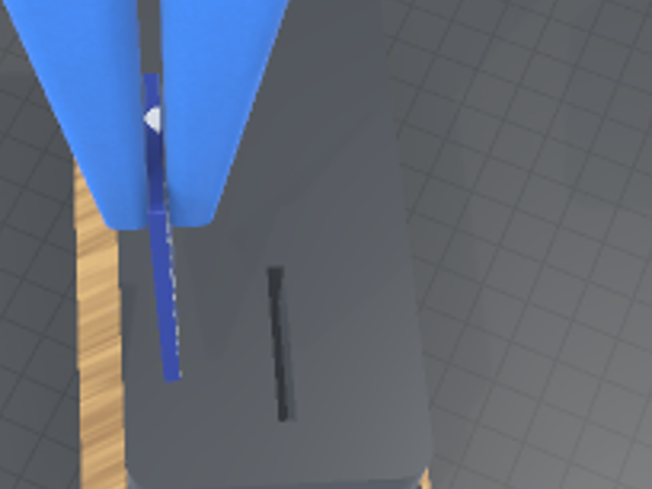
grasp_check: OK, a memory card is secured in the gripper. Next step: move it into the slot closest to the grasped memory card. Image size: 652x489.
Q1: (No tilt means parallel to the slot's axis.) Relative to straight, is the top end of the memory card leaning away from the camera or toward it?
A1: It leans 16 degrees away from the camera.
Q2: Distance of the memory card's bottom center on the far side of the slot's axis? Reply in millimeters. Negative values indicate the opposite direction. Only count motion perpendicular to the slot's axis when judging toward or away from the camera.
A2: -1.8
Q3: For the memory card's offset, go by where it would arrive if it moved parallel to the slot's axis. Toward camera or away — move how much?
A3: 1.8 mm away from the camera.
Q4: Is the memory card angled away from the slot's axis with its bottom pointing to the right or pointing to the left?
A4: right
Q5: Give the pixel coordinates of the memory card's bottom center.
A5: (169, 312)
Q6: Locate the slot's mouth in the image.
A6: (281, 342)
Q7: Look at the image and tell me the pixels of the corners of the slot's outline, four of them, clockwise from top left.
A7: (266, 267), (283, 266), (296, 420), (278, 421)
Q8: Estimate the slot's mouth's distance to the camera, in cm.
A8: 19.7 cm
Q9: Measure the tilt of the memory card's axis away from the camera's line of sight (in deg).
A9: 40 degrees
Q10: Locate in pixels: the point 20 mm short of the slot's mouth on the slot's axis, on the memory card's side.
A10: (291, 283)
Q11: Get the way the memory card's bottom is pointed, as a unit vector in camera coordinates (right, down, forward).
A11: [0.06, 0.59, 0.81]
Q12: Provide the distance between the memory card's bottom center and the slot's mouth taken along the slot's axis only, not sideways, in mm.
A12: 12.4 mm
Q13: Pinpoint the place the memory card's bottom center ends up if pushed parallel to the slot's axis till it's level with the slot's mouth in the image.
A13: (170, 347)
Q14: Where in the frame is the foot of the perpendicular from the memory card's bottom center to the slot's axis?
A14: (287, 307)
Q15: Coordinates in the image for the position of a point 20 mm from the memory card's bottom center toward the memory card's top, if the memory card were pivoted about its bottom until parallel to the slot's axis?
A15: (166, 246)
